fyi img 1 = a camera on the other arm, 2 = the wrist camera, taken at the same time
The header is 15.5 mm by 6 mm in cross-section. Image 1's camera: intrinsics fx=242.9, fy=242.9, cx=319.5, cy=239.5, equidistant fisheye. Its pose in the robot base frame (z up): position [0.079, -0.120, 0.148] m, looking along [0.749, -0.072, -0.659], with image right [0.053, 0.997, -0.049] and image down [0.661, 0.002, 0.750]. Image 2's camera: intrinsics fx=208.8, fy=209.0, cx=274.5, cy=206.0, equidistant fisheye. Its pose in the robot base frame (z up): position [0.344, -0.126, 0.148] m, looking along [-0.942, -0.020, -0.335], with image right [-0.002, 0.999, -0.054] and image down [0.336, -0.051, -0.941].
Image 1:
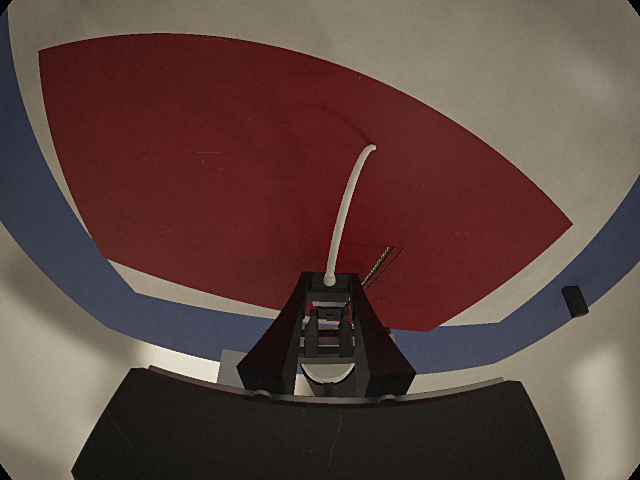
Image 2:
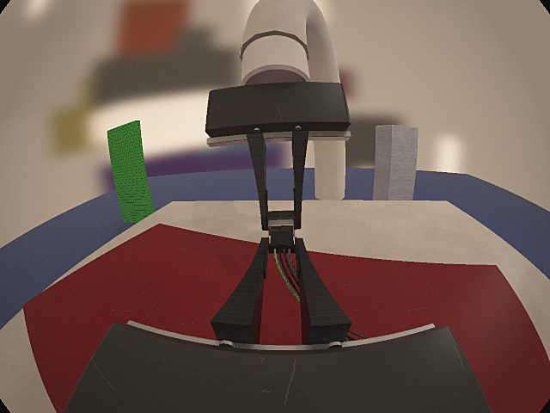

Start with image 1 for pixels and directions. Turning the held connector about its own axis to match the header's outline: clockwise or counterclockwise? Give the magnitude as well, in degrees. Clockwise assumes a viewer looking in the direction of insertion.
Counterclockwise, 3°

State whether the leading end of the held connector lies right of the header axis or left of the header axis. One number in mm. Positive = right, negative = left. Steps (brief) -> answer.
Leading end at (330, 305), header at (328, 299)
Gap along the axis ≈ 6.6 mm
Pushed straight in, it lands at (330, 300)
Its miss has a component of 1.3 px right
Scale that way ≈ 1.69 px/mm
Offset = 1.3 / 1.69 = 0.8 mm
=> 0.8

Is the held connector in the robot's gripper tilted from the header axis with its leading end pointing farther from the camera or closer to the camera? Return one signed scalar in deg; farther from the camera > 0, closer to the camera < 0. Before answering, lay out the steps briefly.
Leading end at (330, 305)
10 mm back along its center line: (329, 311)
If it were straight, that would be at (329, 311)
The difference has a component of 0.0 px farther from the camera
At about 1.41 px/mm, that's 0.0 / 1.41 = 0.0 mm
Its back end leans asin(0.0 / 10) = 0° that way
=> 0
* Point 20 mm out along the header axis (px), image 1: (328, 311)
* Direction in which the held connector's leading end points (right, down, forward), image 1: [-0.02, -0.62, -0.79]
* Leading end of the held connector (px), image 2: (282, 234)
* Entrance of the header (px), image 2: (281, 230)
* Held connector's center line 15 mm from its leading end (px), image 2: (281, 246)
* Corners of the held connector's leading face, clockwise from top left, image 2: (271, 230), (292, 231), (292, 237), (271, 237)
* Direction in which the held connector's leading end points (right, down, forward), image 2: [0.03, -0.39, 0.92]
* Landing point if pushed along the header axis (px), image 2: (282, 229)
